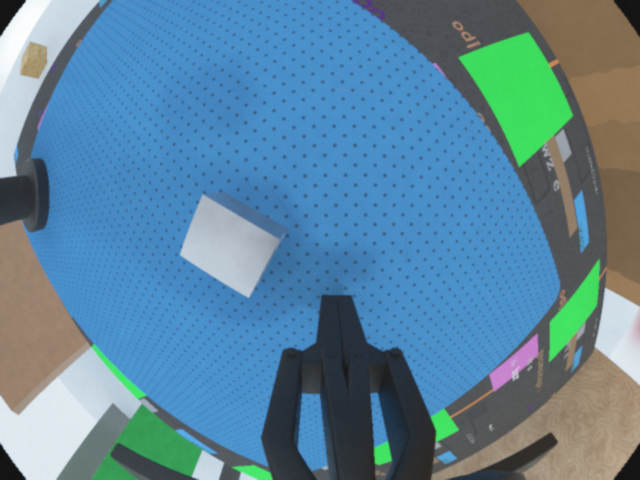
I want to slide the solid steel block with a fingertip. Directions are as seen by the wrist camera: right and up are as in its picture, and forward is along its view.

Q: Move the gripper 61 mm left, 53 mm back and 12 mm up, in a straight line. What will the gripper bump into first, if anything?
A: Nothing
